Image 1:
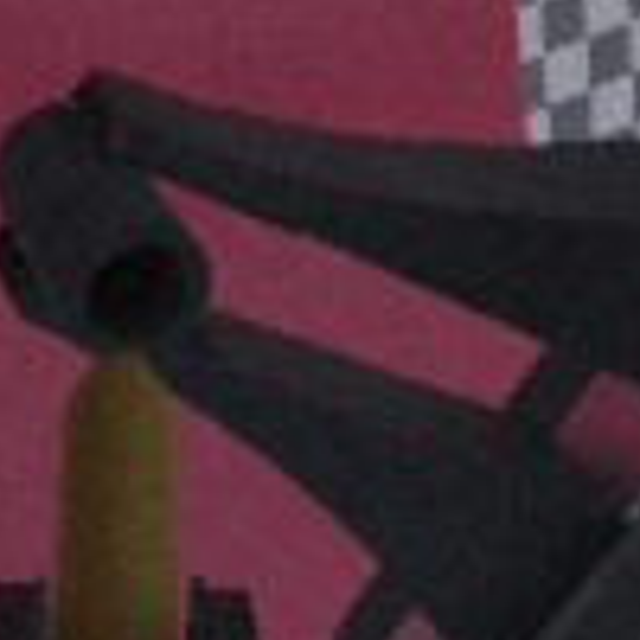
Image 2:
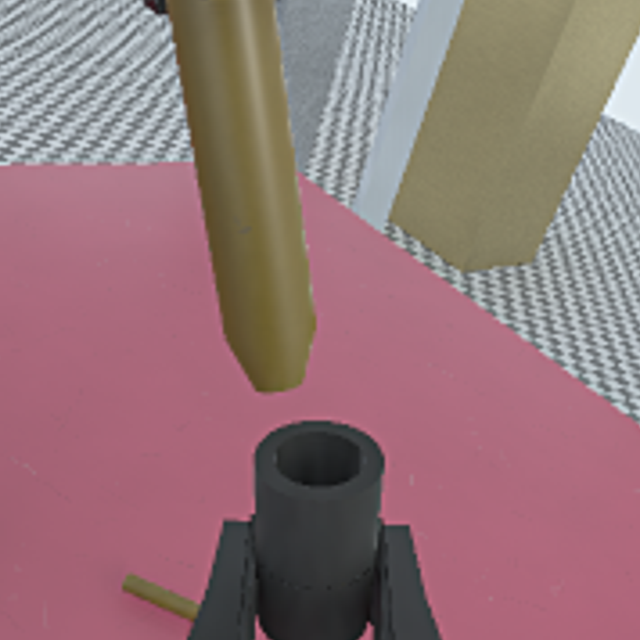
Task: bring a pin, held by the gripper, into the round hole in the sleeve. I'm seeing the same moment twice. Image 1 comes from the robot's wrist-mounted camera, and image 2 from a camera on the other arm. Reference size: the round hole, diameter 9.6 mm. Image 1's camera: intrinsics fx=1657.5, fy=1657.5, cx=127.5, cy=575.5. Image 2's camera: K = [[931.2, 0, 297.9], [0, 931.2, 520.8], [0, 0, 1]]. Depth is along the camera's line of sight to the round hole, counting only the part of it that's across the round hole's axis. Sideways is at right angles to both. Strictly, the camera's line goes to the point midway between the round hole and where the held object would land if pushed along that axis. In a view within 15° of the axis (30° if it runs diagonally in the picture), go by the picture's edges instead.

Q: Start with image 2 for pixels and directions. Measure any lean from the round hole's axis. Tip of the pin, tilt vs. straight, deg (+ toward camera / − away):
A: 17°

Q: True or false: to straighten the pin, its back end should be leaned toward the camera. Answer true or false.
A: true

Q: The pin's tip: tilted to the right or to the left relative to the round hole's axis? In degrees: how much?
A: Right, 9 deg

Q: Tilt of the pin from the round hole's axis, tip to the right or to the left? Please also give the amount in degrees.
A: Right, 9 deg

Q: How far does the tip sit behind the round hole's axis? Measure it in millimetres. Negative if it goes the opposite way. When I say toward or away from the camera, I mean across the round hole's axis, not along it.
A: 2
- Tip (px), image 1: [119, 376]
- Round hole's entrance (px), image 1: [137, 295]
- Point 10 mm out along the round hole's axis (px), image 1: [176, 357]
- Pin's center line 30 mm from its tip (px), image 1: [117, 616]
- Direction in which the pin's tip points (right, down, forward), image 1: [0.00, -0.66, 0.75]
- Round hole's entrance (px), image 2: [319, 458]
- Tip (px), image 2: [278, 385]
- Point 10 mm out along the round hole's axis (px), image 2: [322, 378]
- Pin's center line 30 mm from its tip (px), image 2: [229, 60]
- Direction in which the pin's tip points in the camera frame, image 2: [0.14, 0.90, 0.42]
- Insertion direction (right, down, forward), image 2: [-0.01, 0.75, 0.66]
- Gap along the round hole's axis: 8 mm
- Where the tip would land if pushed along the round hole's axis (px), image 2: [278, 445]
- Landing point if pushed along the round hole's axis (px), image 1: [92, 328]

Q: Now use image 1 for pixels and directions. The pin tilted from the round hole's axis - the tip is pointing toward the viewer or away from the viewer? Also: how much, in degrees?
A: Away, 9 deg

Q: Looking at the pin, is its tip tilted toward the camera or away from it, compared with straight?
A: away
